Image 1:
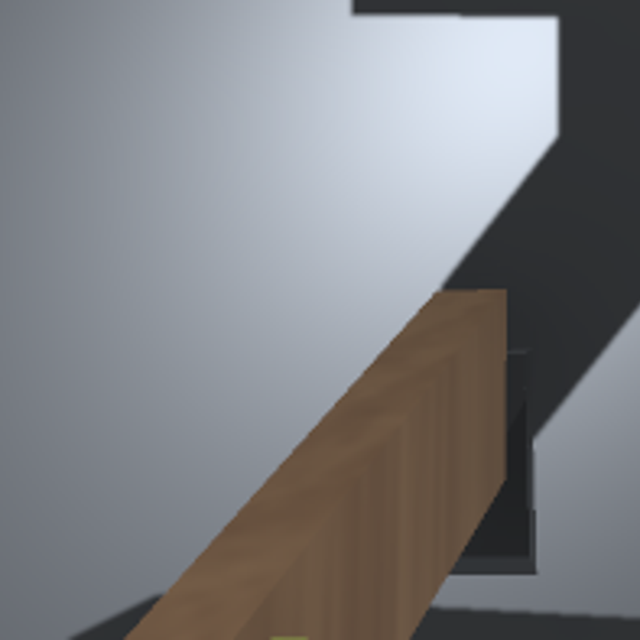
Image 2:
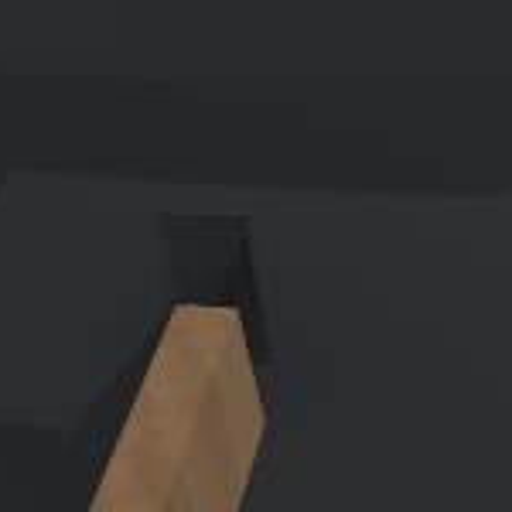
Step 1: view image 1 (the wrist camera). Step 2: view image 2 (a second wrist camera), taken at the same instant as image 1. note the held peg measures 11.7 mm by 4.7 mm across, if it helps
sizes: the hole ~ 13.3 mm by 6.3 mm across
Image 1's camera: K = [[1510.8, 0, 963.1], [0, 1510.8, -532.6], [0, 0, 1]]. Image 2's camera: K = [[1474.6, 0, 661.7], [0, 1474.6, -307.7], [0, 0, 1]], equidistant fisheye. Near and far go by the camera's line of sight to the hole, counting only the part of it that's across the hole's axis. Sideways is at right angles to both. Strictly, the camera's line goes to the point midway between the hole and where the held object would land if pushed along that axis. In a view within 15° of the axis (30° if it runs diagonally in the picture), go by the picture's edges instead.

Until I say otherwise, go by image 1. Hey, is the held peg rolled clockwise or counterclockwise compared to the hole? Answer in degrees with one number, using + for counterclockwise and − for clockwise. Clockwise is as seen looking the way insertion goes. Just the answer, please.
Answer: 0
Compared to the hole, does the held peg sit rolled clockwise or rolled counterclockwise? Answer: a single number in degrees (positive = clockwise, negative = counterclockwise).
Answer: 0
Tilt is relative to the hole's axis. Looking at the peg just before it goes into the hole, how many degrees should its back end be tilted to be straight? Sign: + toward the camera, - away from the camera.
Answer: -7°
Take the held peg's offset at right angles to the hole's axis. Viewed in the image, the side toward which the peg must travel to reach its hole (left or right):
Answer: Right
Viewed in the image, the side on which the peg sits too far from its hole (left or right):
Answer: Left
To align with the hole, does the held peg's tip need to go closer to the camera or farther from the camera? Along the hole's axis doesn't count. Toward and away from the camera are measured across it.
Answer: farther
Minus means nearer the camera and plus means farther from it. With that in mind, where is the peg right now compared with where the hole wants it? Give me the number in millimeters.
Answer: -4.7 mm
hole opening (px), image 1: [476, 462]
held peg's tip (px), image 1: [470, 385]
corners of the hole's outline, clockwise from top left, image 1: [427, 360], [521, 360], [526, 564], [432, 563]
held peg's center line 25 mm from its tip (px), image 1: [298, 620]
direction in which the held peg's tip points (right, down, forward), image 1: [0.01, 0.14, 0.99]
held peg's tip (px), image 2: [221, 365]
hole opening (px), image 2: [213, 296]
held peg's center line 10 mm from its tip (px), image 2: [188, 457]
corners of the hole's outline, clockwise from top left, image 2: [158, 218], [241, 220], [267, 371], [187, 367]
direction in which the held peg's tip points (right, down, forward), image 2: [0.00, -0.28, 0.96]
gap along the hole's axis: 1.0 mm
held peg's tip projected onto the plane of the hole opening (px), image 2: [224, 358]
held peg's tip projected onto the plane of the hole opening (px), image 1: [475, 376]
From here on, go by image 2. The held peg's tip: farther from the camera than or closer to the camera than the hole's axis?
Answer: farther
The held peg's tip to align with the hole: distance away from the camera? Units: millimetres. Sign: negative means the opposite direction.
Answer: -5.0
